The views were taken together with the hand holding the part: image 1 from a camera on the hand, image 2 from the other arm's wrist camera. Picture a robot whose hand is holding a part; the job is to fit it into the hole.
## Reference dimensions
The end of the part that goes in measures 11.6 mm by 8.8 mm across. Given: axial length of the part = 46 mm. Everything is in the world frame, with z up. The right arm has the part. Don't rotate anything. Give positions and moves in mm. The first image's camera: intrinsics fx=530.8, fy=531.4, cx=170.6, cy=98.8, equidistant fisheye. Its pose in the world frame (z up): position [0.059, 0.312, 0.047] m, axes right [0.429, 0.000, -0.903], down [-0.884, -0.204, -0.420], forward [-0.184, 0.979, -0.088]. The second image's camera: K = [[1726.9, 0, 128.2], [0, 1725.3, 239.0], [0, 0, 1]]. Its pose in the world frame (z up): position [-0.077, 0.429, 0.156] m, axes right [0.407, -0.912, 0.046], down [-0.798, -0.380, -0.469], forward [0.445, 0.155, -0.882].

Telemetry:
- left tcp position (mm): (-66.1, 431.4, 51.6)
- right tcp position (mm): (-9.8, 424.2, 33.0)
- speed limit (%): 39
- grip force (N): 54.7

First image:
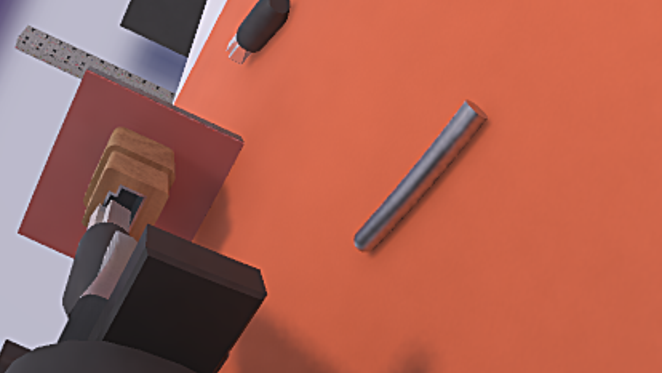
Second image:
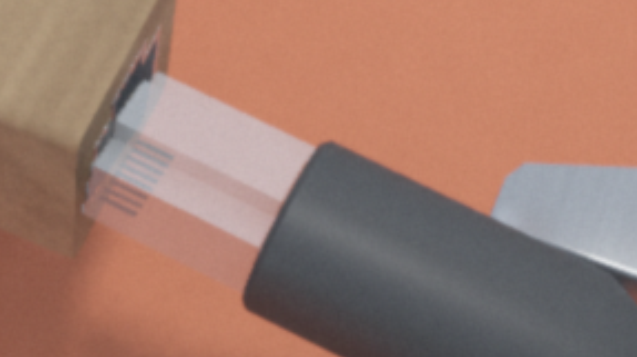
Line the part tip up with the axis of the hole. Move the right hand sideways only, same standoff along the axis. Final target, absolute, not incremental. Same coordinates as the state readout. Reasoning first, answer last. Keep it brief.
Now at (-9.8, 424.2, 33.0)
Move by (4.1, 0.0, -2.3)
x: -9.8 + 4.1 = -5.7
y: 424.2 + 0.0 = 424.2
z: 33.0 - 2.3 = 30.7
Answer: (-5.7, 424.2, 30.7)
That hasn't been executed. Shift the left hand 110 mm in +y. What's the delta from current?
(0.0, 110.0, 0.0)
